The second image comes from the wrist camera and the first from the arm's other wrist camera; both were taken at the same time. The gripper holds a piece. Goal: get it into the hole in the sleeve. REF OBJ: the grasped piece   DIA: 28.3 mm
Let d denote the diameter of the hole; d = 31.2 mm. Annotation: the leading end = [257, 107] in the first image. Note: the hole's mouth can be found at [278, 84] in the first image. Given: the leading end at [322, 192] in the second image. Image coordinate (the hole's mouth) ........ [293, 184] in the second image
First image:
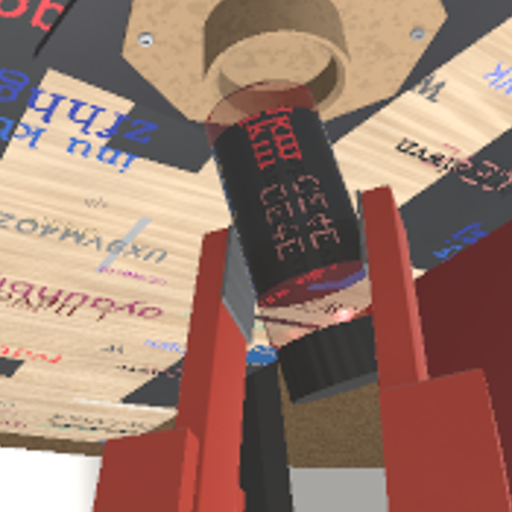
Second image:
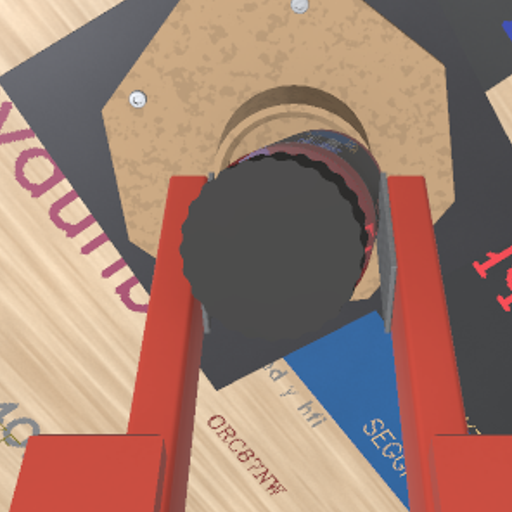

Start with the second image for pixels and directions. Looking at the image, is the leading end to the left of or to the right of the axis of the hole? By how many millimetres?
6.4 mm right
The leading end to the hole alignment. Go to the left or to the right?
Left
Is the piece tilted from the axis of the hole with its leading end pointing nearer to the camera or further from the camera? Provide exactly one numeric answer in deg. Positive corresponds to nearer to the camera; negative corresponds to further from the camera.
-13
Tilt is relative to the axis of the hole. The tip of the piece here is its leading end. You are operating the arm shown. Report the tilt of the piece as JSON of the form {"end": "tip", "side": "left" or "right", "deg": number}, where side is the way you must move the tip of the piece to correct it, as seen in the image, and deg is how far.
{"end": "tip", "side": "left", "deg": 7}
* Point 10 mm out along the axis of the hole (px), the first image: [282, 114]
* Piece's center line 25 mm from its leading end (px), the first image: [286, 195]
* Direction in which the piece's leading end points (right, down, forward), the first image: [-0.30, -0.90, 0.31]
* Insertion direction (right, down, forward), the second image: [0.00, -0.35, 0.94]
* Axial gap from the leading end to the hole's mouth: 5.3 mm
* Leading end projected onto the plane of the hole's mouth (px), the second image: [321, 184]
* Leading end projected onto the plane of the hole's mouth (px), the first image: [255, 91]
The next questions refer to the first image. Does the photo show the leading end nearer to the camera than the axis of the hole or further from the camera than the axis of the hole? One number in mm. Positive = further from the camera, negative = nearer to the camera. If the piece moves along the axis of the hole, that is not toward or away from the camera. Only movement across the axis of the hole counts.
1.9
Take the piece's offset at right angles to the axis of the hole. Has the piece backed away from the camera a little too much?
Yes
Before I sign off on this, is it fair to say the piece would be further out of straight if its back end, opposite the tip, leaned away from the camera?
Yes
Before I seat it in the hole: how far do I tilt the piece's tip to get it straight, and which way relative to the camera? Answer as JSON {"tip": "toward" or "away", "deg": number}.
{"tip": "away", "deg": 11}
